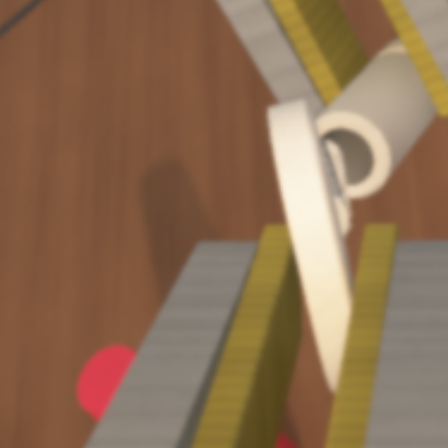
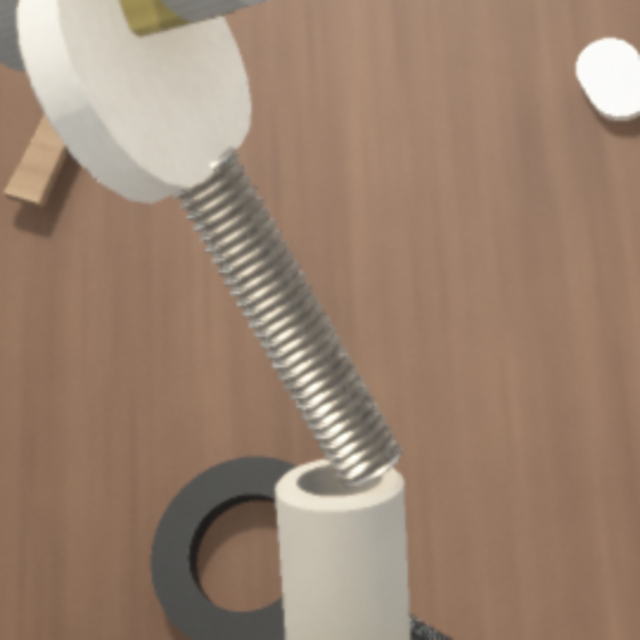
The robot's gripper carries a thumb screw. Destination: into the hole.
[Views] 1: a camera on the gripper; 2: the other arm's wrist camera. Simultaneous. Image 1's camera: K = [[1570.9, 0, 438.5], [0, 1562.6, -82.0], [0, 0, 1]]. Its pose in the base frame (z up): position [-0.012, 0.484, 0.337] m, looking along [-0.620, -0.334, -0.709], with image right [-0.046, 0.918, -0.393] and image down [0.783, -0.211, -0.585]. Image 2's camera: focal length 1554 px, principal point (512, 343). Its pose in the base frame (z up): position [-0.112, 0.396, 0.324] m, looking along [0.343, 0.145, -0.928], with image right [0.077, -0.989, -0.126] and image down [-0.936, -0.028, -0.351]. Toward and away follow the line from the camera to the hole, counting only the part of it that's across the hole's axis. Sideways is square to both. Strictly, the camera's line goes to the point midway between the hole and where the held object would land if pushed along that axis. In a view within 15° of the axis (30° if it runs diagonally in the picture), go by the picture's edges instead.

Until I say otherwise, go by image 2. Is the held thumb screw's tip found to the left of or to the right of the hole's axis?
right
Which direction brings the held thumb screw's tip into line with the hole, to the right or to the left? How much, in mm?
left, 2 mm
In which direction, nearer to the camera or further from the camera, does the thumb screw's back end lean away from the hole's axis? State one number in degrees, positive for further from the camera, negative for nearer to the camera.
0
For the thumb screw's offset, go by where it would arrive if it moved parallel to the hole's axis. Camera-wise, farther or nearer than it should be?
Nearer
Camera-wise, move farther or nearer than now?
Farther
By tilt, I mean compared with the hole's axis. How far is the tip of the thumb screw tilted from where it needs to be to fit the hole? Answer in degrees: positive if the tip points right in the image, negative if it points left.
+25°
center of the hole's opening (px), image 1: (344, 157)
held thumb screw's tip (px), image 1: (316, 163)
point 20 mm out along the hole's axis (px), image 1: (261, 253)
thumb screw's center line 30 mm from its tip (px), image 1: (320, 241)
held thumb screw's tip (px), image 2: (371, 467)
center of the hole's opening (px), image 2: (339, 479)
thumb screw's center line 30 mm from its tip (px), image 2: (145, 67)
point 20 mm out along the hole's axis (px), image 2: (323, 190)
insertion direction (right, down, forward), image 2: [0.02, 0.95, 0.31]
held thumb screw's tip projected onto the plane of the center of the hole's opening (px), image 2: (372, 482)
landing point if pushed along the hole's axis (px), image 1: (320, 158)
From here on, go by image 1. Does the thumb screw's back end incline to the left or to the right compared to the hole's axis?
right
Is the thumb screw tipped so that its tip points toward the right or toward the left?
Its tip points toward the left.
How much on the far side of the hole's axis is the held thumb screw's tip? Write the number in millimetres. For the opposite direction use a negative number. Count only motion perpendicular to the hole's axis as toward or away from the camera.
2
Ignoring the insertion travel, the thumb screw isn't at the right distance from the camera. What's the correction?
Bring it closer to the camera.
